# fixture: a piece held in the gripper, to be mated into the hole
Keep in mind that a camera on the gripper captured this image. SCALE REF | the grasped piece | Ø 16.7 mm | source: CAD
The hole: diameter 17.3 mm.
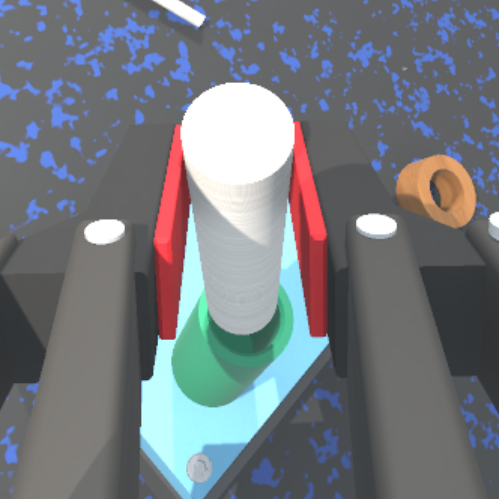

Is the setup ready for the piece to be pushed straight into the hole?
No. Tilt the piece's tail end 13 degrees right, pivoting on its tip. Move the piece 2.0 mm right and 2.0 mm down in the image. Then guide it straight in.
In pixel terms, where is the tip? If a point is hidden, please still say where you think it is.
(241, 299)
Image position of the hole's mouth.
(246, 314)
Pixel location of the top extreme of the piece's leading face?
(241, 272)
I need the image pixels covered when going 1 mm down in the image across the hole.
4.3
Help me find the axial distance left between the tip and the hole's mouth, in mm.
4.2 mm
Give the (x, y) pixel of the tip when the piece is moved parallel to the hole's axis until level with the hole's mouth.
(238, 305)
